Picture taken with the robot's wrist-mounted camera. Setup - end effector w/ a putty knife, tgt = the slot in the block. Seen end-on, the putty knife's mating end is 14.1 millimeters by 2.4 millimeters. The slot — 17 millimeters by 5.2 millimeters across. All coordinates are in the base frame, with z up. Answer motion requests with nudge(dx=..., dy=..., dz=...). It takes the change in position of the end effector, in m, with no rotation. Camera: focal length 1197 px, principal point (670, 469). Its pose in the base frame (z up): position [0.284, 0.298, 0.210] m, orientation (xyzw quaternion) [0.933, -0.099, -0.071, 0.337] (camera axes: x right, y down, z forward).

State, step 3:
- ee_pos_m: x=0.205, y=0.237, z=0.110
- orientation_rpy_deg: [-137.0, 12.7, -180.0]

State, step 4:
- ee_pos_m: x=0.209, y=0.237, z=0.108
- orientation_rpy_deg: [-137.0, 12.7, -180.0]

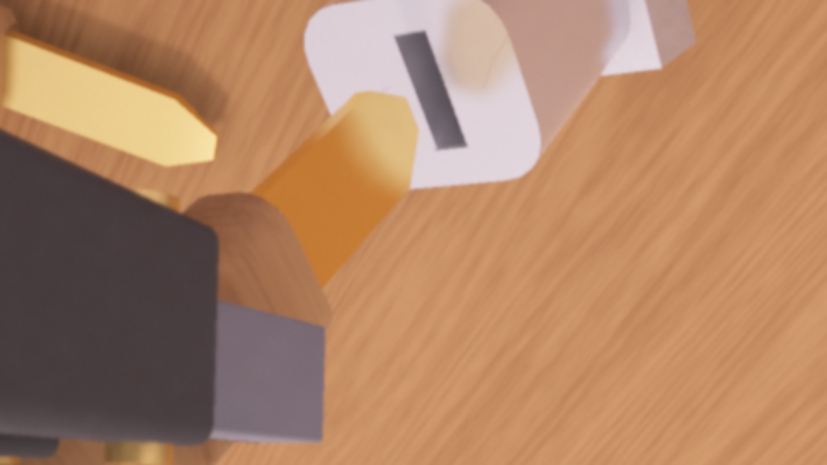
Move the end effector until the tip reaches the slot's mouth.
nudge(dx=0.001, dy=0.000, dz=-0.007)
